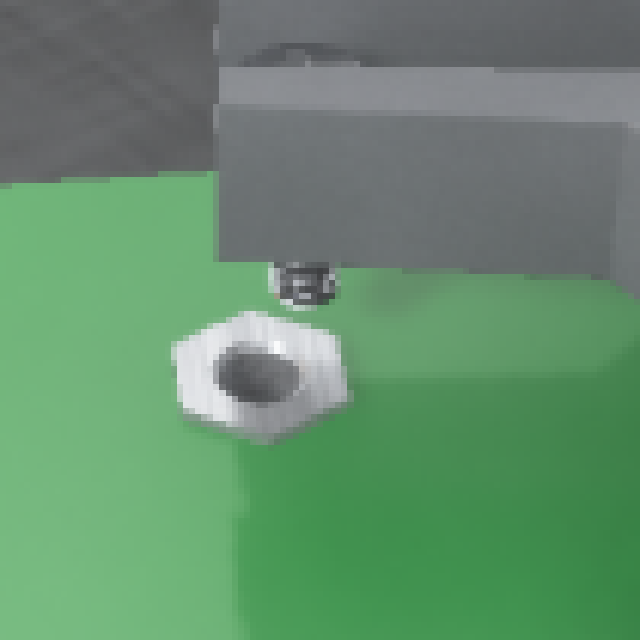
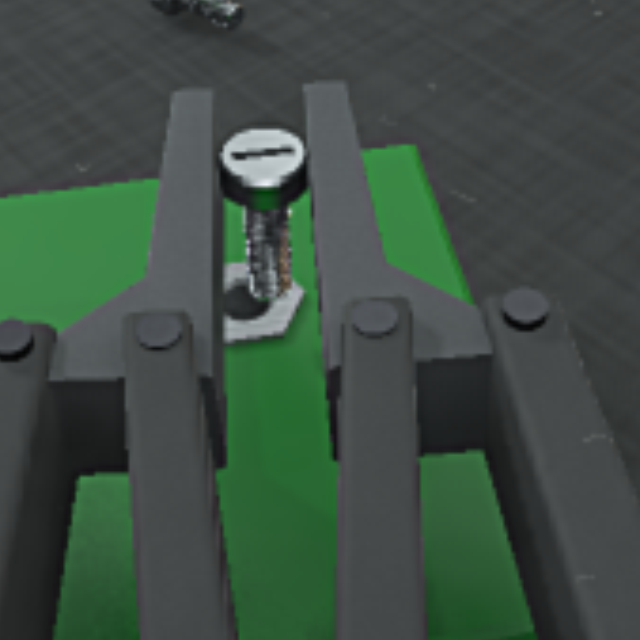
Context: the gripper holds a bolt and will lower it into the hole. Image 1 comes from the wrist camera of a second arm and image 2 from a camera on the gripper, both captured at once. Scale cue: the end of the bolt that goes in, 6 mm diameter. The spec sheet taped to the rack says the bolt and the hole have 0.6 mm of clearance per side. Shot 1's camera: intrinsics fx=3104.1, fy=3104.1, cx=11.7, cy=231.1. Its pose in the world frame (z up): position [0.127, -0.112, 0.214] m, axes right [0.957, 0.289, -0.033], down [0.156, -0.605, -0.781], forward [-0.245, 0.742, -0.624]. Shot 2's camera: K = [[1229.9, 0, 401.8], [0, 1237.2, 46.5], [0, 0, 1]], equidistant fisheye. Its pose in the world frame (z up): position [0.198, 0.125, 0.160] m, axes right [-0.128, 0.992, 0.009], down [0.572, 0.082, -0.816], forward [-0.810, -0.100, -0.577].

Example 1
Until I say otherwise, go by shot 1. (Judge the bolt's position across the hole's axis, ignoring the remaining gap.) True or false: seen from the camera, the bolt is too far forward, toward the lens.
False

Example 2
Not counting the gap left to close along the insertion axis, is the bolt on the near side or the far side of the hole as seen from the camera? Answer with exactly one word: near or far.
far

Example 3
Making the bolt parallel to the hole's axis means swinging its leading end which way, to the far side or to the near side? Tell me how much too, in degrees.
Can't tell exactly from this view: somewhere between 12 degrees to the near side and 16 degrees to the far side. A closer look or another angle would help.
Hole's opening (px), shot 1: [260, 371]
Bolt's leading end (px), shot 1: [305, 289]
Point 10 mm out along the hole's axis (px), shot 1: [262, 284]
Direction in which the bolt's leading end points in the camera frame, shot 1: [0.07, 0.79, 0.61]
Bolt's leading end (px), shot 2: [270, 286]
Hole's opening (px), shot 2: [245, 298]
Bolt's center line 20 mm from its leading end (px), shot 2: [264, 170]
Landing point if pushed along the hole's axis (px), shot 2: [273, 317]
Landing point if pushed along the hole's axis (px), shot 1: [303, 343]

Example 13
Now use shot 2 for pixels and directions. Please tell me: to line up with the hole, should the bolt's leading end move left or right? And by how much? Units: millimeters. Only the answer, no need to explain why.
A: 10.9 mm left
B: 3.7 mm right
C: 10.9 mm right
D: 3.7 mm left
D

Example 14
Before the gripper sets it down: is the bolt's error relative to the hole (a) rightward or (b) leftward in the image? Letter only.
a
